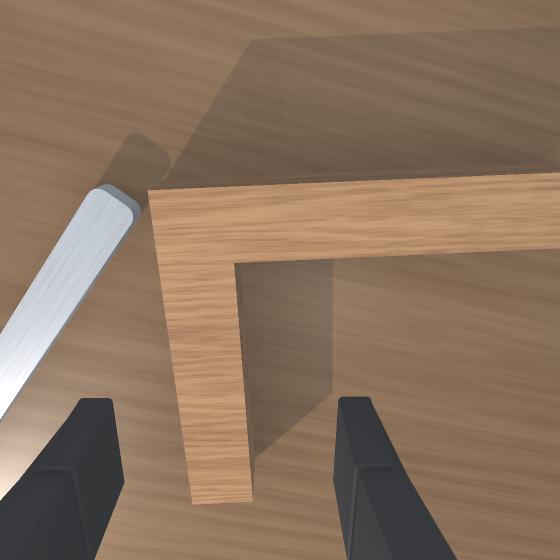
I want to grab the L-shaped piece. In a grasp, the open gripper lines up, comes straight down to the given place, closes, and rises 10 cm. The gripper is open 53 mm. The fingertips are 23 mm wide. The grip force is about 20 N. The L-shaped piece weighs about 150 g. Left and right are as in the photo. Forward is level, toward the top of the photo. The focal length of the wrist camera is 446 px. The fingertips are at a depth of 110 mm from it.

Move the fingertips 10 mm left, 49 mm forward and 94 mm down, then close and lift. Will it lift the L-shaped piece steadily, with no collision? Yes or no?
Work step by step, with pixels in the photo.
Open fingertips: (151, 182) and (283, 183)
Their height above the table: 12 mm
Way in: a finger hits the L-shaped piece at (287, 224).
Answer: No

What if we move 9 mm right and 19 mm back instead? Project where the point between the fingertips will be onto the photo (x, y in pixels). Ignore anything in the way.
(265, 499)

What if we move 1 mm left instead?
(222, 441)
